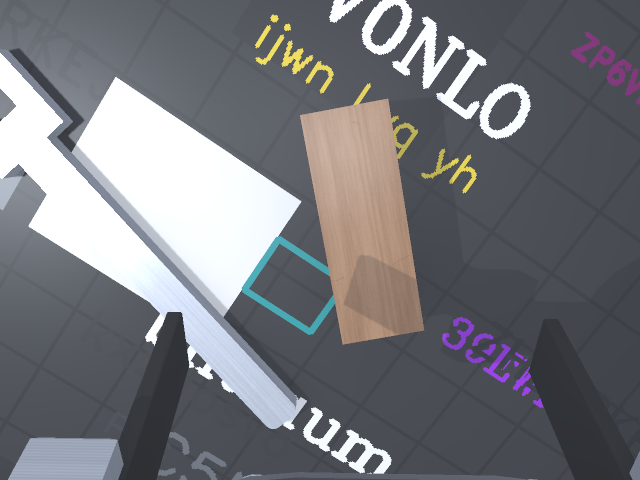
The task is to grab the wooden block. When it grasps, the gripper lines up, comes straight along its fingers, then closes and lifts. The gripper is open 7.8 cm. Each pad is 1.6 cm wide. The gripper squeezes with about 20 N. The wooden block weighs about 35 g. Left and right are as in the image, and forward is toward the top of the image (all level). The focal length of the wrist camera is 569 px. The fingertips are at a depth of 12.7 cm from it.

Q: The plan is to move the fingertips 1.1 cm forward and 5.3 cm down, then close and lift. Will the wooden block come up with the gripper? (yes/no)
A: no

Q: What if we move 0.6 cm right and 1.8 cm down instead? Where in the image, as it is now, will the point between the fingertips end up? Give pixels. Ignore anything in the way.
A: [379, 315]
